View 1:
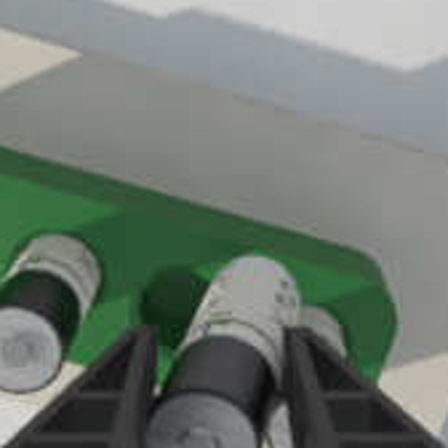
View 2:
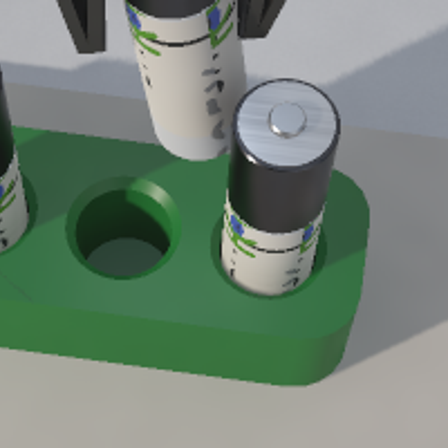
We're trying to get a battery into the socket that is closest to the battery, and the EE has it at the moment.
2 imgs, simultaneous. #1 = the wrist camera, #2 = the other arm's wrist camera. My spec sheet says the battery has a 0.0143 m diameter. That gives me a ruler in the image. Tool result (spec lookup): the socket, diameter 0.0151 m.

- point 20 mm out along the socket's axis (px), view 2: (119, 156)
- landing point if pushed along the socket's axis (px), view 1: (255, 270)
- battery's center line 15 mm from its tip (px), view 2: (191, 58)
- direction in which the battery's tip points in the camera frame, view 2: [0.13, 0.26, 0.96]
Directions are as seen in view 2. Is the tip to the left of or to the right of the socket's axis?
right
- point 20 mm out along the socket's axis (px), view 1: (172, 357)
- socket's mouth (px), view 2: (123, 227)
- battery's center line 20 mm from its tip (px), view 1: (237, 346)
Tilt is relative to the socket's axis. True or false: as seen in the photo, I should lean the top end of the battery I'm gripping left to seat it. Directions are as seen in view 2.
False
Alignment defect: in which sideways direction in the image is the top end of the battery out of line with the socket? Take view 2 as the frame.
Left
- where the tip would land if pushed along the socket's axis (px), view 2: (199, 171)
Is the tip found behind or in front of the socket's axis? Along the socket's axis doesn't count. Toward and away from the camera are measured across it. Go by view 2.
behind
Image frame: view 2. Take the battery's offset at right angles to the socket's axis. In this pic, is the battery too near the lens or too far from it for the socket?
Too far
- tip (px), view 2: (202, 118)
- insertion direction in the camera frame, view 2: [0.00, 0.29, 0.96]
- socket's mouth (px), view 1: (180, 314)
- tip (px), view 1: (255, 298)
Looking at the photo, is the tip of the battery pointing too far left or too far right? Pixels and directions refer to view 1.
It's pointing too far right.
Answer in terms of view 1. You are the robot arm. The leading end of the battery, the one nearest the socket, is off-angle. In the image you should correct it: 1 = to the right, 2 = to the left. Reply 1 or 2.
2
